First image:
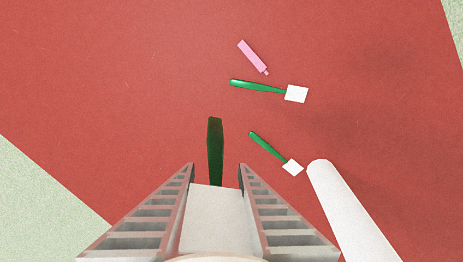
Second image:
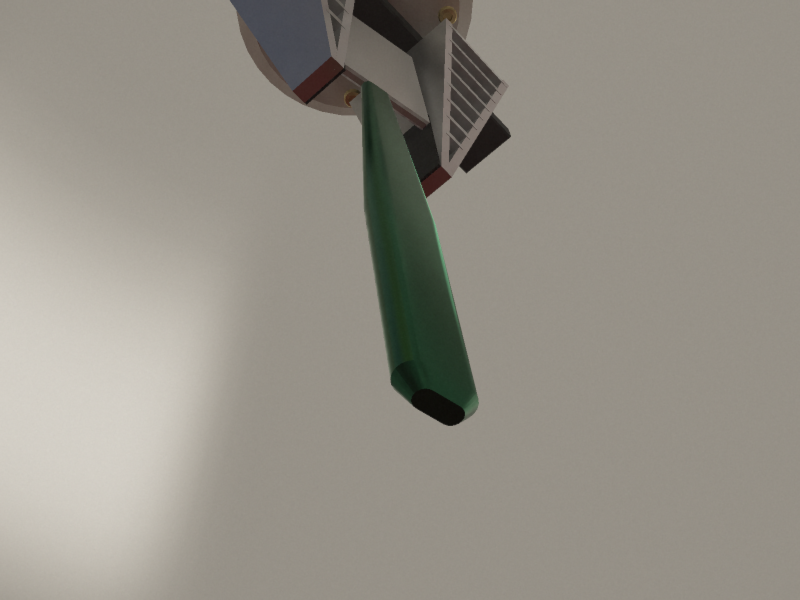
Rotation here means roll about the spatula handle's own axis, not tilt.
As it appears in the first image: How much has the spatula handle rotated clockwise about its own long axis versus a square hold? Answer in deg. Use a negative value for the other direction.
10
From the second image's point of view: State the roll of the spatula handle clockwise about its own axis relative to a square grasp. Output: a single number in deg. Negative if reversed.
-10
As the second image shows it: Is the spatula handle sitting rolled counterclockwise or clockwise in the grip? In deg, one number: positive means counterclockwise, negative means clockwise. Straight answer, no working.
10
